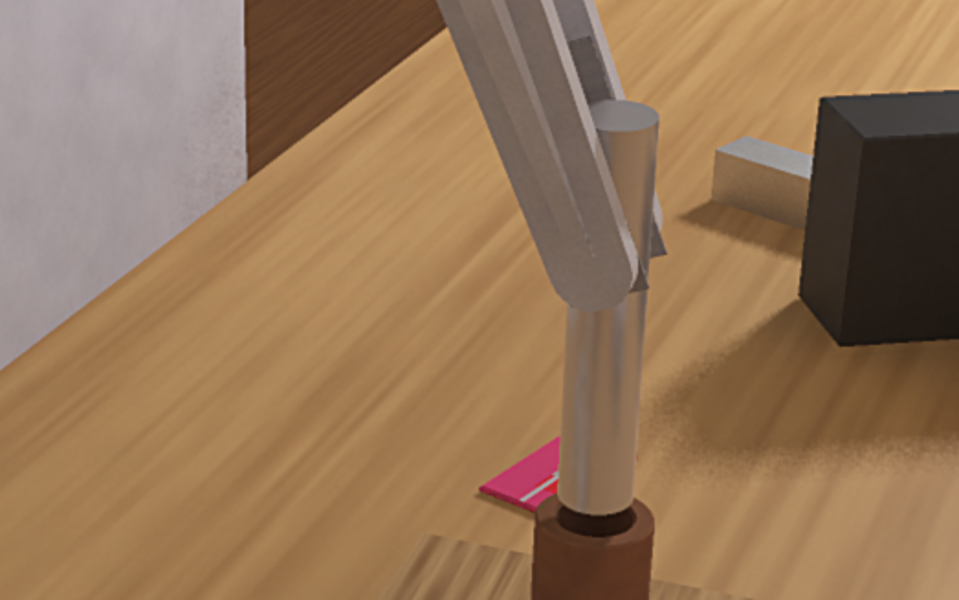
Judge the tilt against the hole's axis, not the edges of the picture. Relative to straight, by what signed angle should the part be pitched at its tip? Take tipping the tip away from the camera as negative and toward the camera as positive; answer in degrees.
+2°
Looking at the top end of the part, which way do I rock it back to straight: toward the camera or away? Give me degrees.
Away from the camera, 2°
